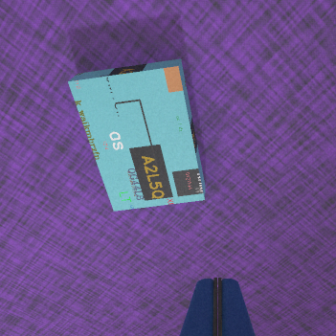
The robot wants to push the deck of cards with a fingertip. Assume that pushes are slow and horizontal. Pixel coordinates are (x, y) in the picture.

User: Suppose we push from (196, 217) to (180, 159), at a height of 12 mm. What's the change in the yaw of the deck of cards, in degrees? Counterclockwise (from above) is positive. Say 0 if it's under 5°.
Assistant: 13

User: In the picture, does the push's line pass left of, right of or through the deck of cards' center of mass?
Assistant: Right of it

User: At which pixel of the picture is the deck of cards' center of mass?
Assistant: (144, 140)
